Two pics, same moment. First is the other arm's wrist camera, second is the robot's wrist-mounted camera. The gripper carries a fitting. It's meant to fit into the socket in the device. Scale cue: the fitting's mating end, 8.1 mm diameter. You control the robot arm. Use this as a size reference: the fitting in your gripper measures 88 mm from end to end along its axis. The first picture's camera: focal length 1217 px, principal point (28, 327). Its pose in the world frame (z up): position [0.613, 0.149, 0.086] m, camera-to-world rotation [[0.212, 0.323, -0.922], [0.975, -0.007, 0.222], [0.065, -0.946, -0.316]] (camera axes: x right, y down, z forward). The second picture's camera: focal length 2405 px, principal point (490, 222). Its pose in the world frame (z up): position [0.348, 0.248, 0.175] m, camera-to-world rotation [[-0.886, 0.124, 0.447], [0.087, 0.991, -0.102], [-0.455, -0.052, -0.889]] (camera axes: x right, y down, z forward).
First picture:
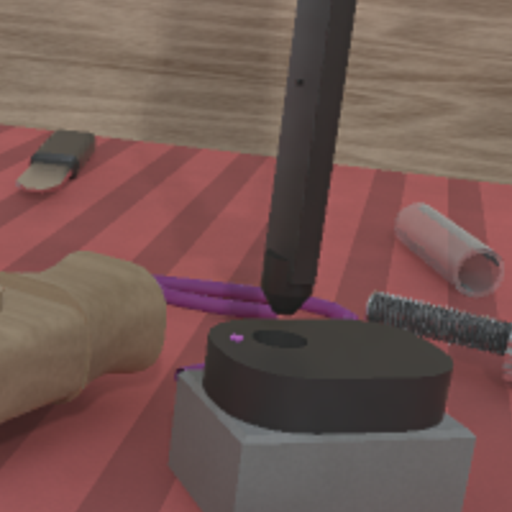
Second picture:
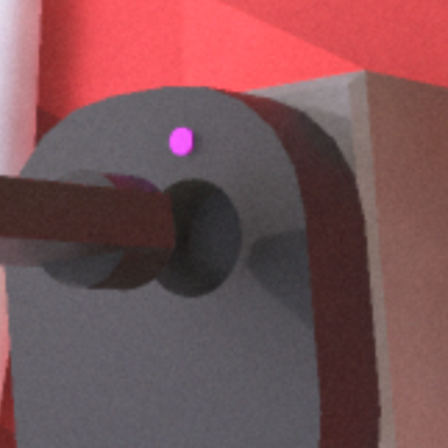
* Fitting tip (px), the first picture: (283, 312)
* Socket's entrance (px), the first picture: (279, 338)
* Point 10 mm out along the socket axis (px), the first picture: (288, 277)
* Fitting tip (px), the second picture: (157, 235)
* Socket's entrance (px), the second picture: (191, 238)
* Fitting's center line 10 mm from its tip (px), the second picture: (72, 228)
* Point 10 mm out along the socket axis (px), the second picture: (110, 231)
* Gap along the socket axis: 4.3 mm
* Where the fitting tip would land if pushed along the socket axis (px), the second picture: (191, 238)
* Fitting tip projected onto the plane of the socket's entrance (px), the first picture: (279, 338)
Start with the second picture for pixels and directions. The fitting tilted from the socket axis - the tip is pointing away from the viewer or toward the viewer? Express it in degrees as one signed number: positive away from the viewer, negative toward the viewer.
0.0
